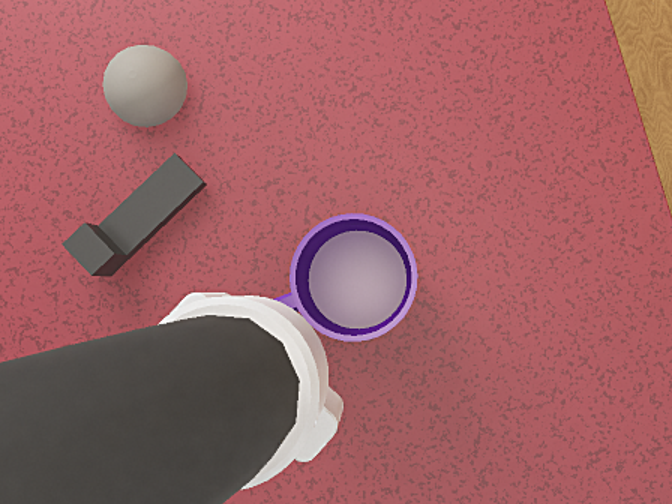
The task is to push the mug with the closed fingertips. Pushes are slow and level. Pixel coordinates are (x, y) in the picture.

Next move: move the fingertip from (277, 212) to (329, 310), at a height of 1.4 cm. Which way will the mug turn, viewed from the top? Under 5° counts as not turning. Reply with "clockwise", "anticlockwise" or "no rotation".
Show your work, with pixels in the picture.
In the picture, it goes mostly down.
The center of mass is at (347, 281).
The push's line passes left of the center of mass.
Pushing down, left of the center of mass, turns it counterclockwise.
Answer: anticlockwise
